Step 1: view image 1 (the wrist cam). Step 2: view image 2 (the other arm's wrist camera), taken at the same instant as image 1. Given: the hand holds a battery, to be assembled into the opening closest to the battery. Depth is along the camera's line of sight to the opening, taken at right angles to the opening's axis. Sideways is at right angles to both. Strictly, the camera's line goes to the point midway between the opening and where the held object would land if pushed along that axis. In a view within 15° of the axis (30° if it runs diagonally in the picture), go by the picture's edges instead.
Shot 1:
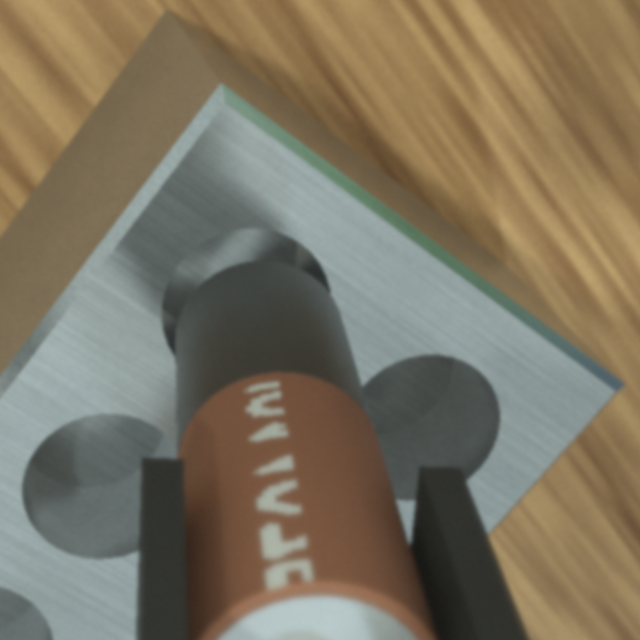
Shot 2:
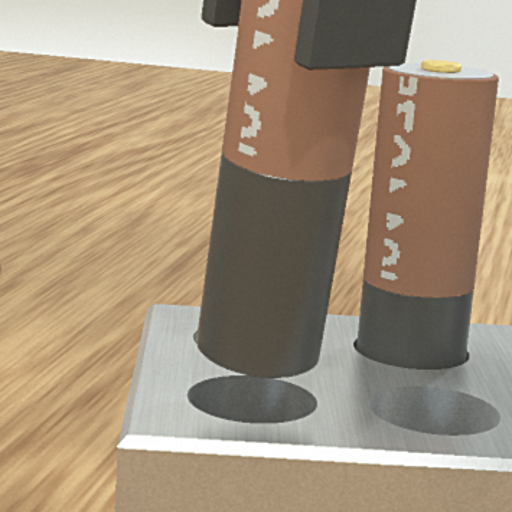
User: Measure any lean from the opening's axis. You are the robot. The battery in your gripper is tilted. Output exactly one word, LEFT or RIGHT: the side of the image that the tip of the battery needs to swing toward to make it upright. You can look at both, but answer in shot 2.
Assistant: RIGHT
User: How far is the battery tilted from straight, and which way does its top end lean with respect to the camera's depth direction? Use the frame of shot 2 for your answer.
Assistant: 6.7 degrees, top end toward the camera
